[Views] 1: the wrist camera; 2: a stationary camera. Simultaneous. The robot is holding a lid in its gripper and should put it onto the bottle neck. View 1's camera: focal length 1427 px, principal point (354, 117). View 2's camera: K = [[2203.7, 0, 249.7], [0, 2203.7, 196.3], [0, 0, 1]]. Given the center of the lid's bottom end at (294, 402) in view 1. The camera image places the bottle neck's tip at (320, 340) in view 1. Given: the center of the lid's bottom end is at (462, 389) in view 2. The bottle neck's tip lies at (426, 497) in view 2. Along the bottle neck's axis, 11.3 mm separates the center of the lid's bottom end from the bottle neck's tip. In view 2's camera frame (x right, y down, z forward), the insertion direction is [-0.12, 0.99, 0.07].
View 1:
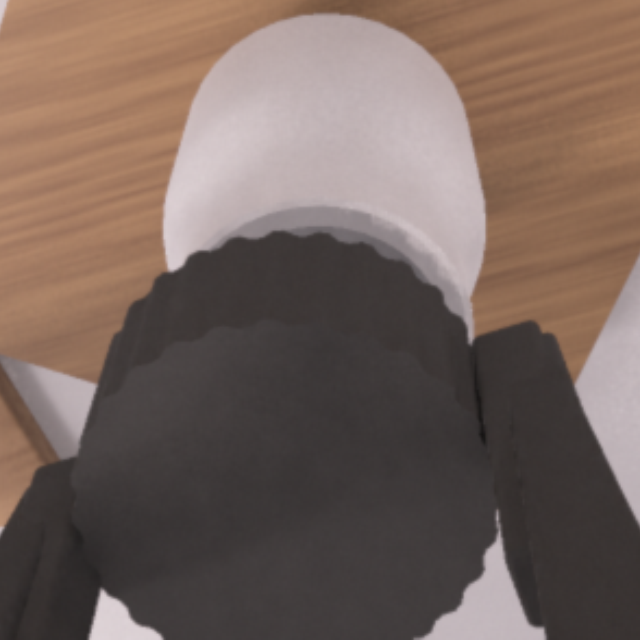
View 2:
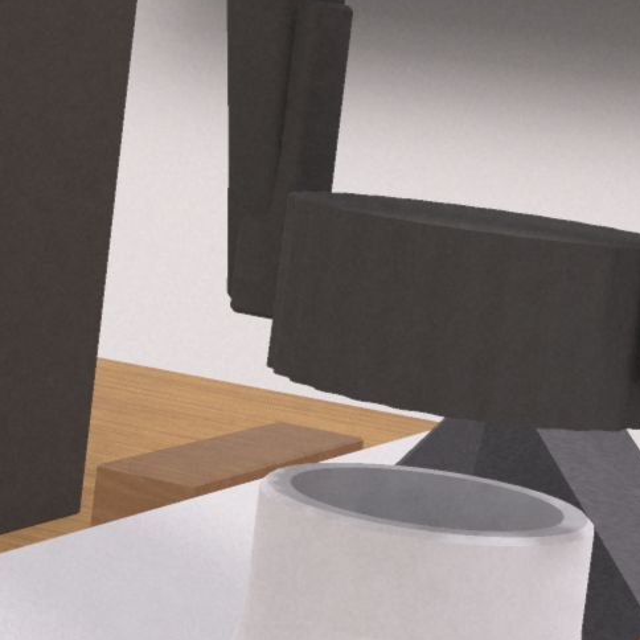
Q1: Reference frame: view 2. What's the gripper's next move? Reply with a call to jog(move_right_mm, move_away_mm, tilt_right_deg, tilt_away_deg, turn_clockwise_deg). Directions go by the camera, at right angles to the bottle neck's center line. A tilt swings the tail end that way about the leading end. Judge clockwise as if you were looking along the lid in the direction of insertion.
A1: jog(-2.1, 1.3, -1, 0, 0)
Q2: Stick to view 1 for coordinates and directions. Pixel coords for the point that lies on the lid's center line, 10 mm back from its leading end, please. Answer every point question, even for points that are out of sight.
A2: (289, 462)
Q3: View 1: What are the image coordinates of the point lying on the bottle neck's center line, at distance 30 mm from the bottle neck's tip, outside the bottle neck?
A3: (313, 514)
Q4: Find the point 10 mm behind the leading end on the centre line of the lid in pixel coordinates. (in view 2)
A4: (475, 288)
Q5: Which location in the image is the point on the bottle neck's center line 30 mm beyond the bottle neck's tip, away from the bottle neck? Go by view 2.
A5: (463, 195)
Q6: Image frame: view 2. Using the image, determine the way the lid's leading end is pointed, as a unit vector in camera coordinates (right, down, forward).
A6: [-0.13, 0.99, 0.07]
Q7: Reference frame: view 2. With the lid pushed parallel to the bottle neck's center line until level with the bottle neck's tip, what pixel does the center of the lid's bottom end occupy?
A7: (448, 503)
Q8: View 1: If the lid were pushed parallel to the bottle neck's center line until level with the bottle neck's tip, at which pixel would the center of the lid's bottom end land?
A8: (297, 345)
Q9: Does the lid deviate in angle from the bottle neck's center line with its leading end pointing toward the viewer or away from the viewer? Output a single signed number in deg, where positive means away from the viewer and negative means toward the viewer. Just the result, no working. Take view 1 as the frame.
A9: -1
